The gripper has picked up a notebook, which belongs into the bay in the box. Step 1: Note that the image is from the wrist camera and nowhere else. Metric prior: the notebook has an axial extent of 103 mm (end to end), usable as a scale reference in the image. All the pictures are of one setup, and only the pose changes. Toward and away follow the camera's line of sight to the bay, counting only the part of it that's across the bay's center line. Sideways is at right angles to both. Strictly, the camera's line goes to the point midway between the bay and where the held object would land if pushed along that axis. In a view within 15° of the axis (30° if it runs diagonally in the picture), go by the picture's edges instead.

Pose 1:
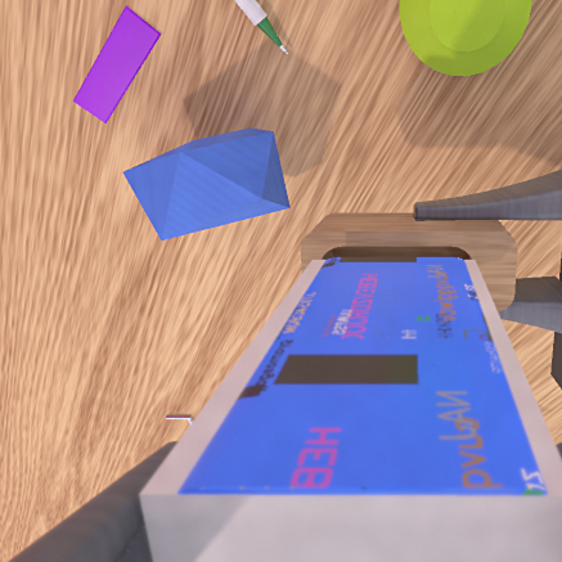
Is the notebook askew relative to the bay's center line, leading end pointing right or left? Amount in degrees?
0.0°
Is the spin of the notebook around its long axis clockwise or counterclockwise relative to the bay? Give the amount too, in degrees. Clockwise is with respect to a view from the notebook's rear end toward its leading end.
0.0°
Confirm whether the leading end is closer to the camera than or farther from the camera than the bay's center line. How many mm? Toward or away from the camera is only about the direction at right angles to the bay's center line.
0 mm
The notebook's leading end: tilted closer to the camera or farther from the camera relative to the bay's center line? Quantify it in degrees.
0.0°

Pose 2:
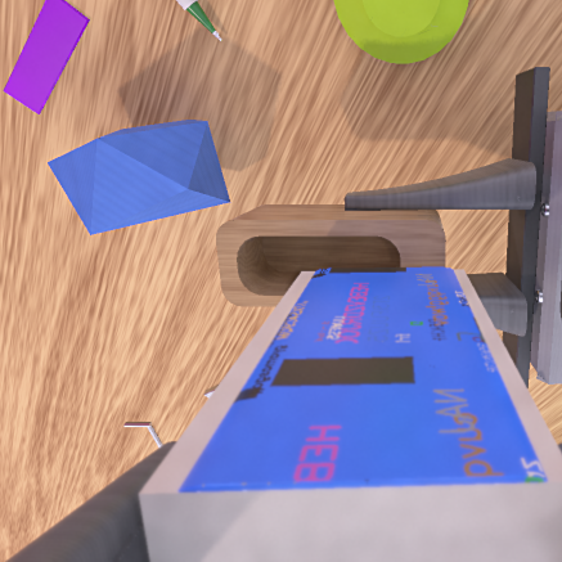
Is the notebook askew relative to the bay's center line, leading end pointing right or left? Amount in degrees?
1.6° left
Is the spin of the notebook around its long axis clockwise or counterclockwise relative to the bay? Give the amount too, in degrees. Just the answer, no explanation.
0.1° counterclockwise
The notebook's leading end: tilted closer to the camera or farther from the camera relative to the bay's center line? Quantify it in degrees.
2.0° farther

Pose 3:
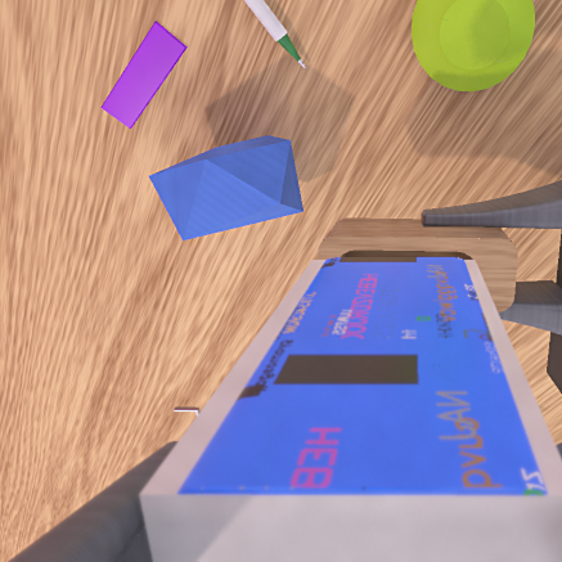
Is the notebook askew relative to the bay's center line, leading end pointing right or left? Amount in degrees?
0.0°
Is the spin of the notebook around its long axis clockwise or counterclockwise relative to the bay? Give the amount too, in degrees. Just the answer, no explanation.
1.0° counterclockwise
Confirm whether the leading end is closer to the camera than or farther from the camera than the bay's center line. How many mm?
5 mm closer
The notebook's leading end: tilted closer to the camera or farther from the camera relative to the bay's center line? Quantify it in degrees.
0.0°

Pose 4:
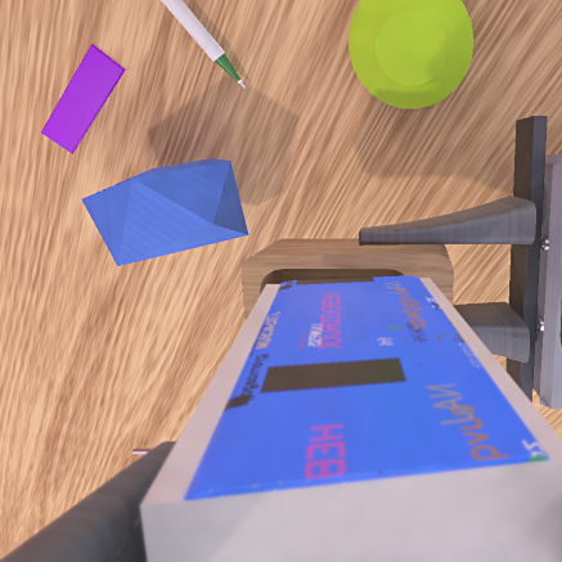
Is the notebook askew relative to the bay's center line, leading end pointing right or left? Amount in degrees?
8.4° left
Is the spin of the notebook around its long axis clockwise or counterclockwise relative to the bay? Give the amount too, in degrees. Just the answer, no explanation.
0.0°
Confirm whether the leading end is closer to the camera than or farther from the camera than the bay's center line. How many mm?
4 mm closer
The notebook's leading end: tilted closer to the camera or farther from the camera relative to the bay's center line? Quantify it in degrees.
4.7° farther

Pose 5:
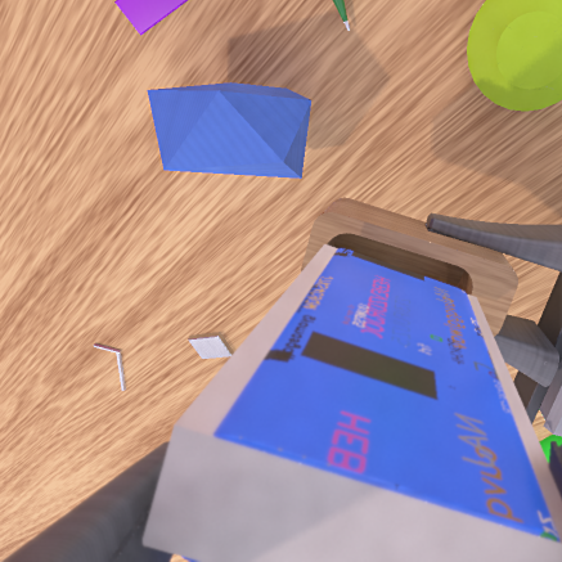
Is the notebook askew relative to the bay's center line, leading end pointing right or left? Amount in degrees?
0.3° left
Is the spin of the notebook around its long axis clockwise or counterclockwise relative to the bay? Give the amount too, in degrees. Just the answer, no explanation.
2.5° clockwise
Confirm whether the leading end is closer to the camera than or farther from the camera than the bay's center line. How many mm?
3 mm farther
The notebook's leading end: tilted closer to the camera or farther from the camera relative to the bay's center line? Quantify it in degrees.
1.9° farther

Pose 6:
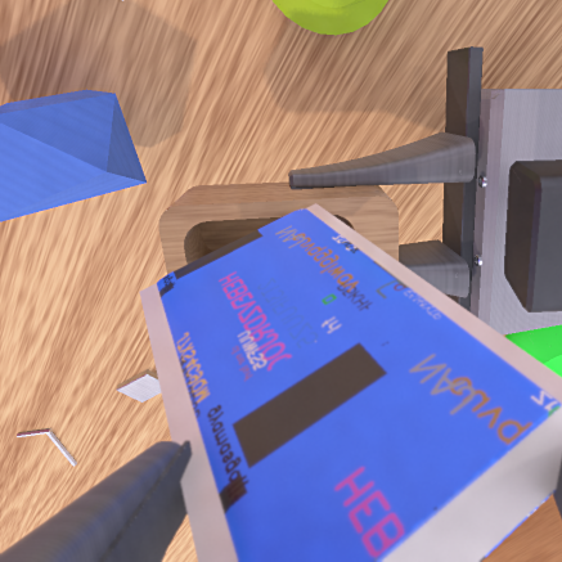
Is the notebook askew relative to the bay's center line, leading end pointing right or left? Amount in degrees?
20.1° left
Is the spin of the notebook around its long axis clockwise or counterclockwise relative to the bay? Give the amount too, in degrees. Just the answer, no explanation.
18.9° counterclockwise
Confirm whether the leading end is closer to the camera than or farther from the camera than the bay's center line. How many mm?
2 mm farther

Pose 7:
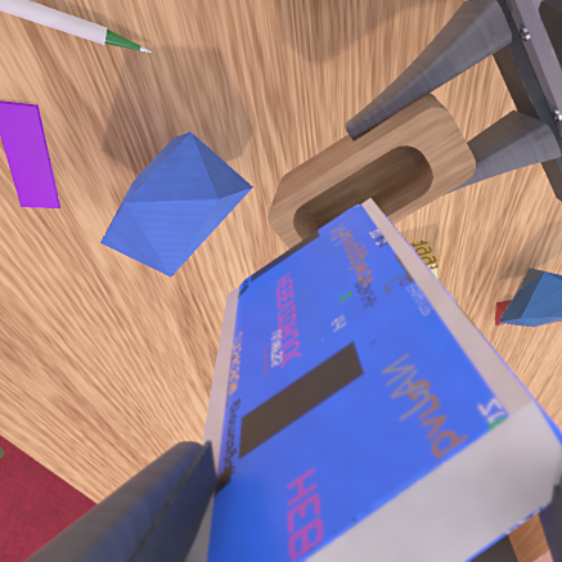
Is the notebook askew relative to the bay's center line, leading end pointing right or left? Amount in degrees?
8.8° left
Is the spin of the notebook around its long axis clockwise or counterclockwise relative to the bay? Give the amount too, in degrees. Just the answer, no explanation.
1.0° clockwise
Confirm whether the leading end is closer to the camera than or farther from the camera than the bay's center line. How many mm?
12 mm farther
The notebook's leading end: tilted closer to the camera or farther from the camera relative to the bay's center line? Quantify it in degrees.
7.3° farther

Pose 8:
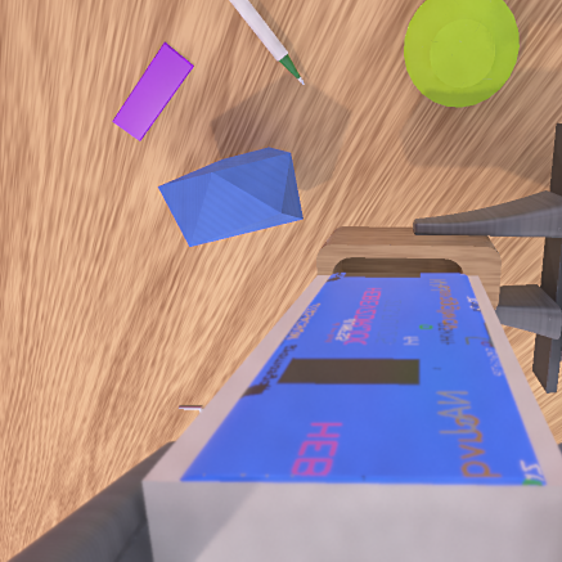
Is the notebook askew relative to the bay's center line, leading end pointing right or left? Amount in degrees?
1.1° right
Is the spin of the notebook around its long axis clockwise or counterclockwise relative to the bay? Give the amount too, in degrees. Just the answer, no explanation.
1.0° counterclockwise
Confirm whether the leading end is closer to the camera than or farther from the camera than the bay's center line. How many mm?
7 mm closer
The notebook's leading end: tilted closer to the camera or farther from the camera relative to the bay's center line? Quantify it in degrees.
3.7° farther
